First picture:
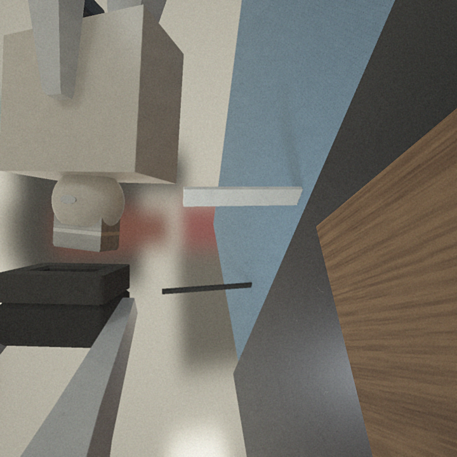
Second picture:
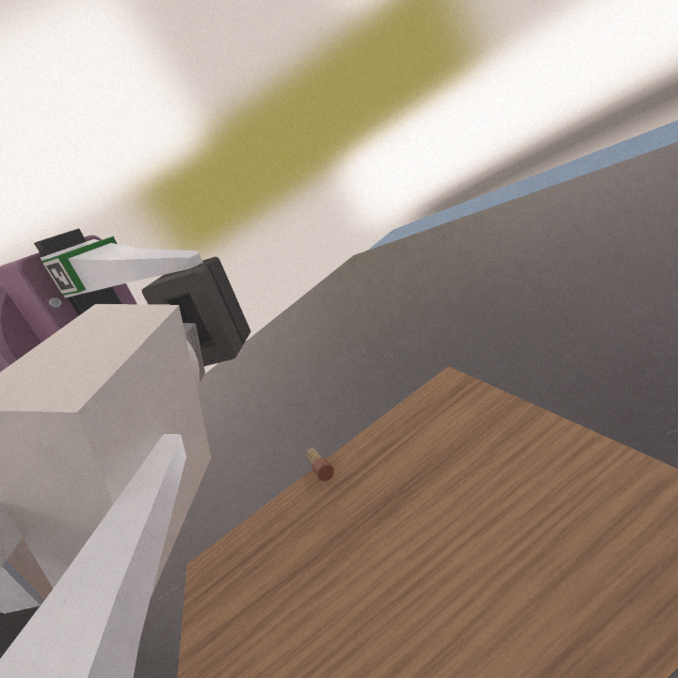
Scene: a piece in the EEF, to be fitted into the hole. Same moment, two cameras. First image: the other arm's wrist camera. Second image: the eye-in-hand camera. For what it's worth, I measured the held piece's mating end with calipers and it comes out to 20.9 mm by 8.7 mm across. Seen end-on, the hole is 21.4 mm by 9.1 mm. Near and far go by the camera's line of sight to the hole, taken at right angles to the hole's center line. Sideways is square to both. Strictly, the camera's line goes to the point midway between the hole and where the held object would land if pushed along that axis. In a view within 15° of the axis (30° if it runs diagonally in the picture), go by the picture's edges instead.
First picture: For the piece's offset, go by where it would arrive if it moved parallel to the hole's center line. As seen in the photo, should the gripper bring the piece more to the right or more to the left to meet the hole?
It should bring it more to the left.
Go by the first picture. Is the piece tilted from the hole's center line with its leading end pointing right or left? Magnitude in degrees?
left, 3°
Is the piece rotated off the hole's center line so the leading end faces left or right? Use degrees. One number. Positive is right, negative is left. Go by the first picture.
-3
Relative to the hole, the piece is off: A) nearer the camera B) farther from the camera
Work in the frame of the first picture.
A
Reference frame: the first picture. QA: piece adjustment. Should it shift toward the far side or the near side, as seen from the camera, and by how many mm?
Far side, 3.3 mm
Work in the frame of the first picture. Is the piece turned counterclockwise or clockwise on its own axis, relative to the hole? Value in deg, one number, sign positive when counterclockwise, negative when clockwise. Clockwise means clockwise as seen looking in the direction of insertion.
-17
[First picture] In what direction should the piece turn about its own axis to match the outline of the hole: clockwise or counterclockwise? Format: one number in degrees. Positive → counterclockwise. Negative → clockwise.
17
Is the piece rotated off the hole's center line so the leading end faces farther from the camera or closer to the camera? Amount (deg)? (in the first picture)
farther, 2°
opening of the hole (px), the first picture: (69,268)
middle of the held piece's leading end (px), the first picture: (85,248)
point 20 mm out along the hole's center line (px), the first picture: (69,212)
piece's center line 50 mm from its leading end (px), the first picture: (92,105)
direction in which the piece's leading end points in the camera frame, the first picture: [-0.07, 1.00, 0.04]
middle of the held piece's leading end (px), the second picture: (189,348)
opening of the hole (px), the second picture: (190,324)
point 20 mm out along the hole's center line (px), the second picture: (166,349)
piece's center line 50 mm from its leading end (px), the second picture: (116,447)
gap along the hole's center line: 7.4 mm
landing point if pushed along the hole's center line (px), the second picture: (196,339)
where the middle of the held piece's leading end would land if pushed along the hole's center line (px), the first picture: (85,268)
